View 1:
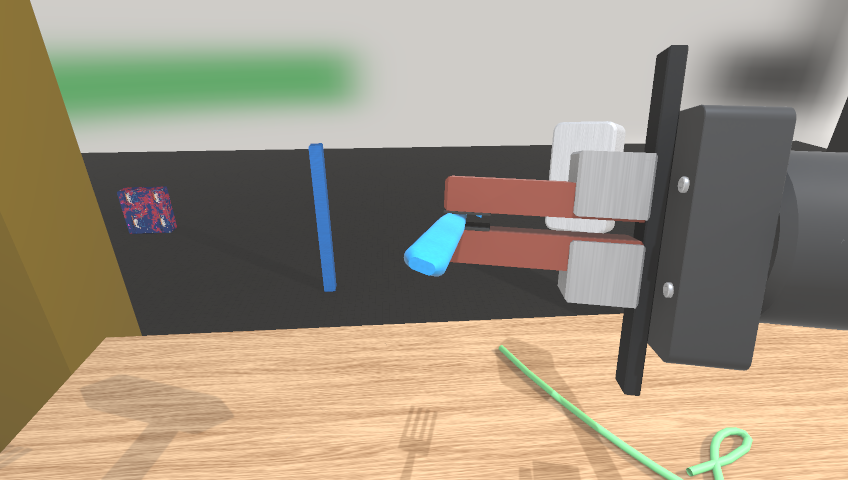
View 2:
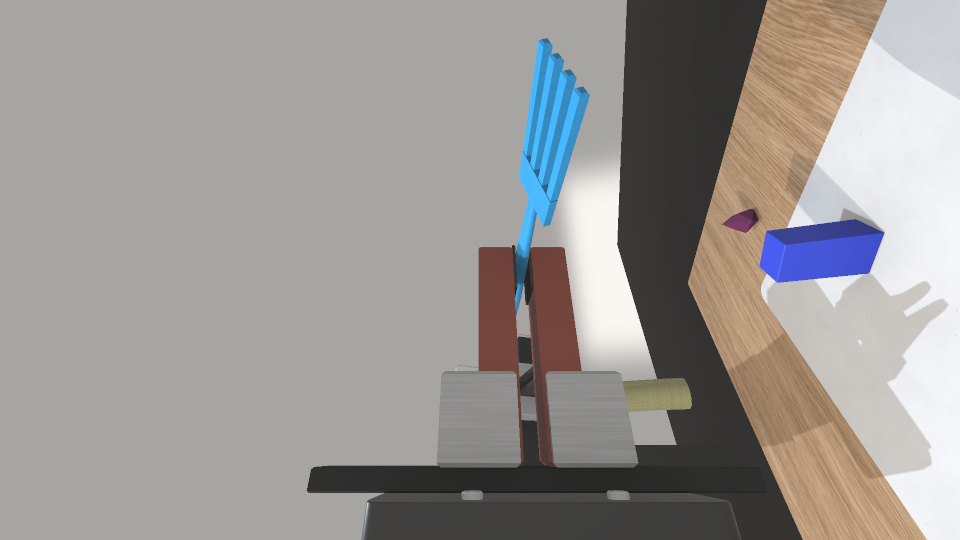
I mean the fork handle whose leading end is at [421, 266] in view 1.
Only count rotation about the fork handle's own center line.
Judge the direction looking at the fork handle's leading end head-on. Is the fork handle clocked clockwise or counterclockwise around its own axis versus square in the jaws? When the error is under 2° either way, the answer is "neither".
clockwise
